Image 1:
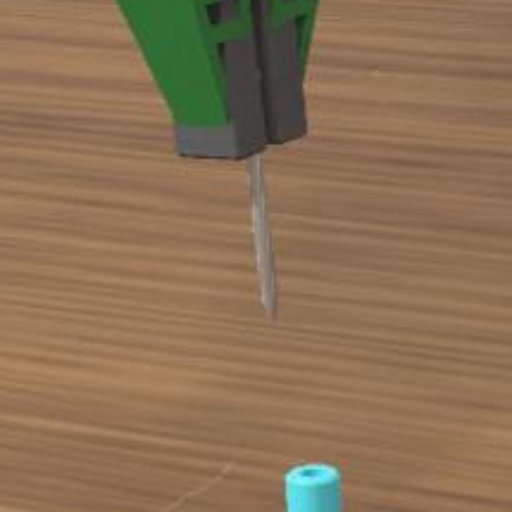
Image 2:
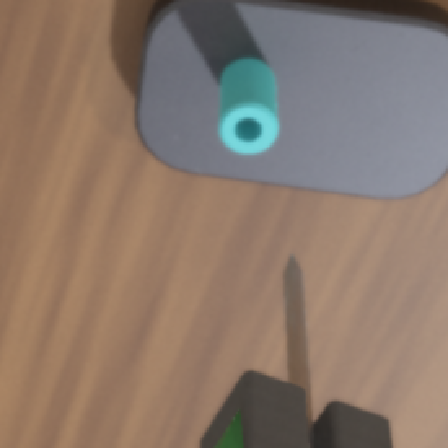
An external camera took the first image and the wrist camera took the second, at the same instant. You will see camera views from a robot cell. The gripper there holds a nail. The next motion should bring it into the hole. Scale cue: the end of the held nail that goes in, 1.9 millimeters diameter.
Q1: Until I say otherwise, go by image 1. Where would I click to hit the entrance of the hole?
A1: (312, 472)
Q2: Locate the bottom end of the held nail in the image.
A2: (273, 323)
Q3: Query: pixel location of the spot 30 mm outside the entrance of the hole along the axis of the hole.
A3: (299, 224)
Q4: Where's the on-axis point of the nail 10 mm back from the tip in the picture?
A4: (263, 239)
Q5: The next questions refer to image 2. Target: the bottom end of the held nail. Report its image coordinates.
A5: (292, 254)
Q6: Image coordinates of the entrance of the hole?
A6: (248, 129)
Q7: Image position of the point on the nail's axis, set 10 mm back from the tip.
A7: (296, 326)
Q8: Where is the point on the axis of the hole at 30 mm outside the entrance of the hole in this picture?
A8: (249, 300)
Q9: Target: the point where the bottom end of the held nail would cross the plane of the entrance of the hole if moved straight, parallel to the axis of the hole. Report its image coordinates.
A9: (286, 151)
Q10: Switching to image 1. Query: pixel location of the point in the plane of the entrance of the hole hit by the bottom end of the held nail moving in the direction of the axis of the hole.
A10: (282, 483)
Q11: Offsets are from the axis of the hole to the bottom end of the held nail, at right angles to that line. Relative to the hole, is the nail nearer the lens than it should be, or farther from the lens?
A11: Nearer
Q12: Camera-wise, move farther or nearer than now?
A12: Farther
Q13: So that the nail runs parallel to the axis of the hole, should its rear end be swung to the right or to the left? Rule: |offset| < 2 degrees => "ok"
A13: right
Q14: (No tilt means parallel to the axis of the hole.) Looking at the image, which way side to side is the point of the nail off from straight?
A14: Right
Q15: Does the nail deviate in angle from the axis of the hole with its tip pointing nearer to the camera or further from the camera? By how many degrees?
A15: 0.8 degrees nearer
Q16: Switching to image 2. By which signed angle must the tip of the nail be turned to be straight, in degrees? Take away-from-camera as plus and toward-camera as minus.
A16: +3.6°
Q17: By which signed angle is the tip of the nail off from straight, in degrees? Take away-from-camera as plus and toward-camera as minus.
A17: -3.6°
